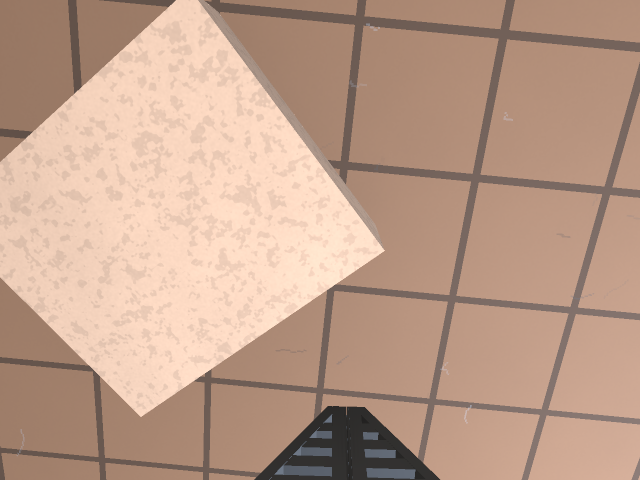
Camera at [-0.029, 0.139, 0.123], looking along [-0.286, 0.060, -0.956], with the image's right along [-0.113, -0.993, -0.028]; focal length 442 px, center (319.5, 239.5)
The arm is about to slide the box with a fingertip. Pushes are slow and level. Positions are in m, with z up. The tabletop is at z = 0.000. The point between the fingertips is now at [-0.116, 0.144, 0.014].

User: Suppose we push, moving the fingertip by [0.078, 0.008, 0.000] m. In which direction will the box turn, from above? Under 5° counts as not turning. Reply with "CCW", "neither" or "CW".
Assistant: CCW

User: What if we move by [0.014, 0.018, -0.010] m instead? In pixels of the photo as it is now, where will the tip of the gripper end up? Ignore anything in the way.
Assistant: [282, 359]

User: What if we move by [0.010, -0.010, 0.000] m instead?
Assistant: [376, 385]

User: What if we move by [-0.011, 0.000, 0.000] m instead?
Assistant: [349, 446]
